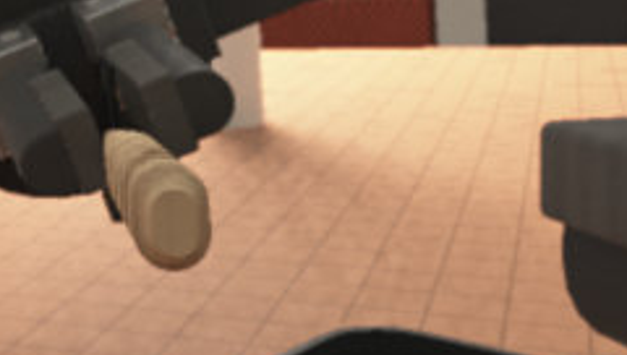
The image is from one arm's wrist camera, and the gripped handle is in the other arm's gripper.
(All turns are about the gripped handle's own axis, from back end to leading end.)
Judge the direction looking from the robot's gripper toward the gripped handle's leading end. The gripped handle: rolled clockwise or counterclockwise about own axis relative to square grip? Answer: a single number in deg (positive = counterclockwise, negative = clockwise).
19
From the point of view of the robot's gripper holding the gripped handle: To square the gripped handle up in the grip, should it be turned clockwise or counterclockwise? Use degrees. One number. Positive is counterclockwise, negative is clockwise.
-19
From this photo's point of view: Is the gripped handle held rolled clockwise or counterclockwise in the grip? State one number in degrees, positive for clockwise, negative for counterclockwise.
19
